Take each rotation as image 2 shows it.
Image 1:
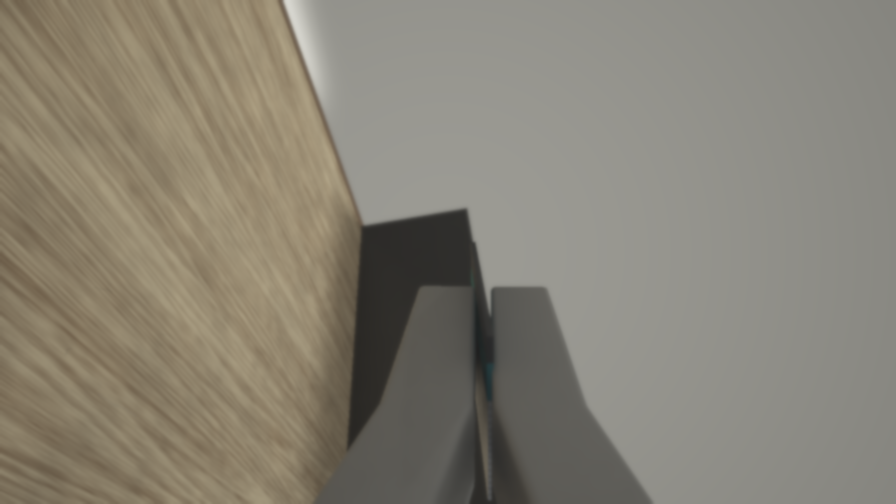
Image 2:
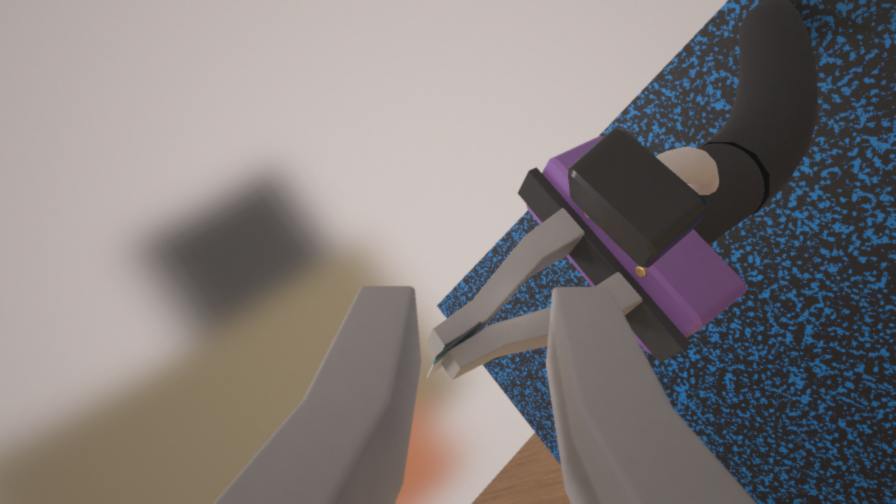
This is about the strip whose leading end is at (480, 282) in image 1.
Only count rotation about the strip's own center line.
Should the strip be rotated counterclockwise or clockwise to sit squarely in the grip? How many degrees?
6° clockwise
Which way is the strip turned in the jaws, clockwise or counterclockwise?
Counterclockwise
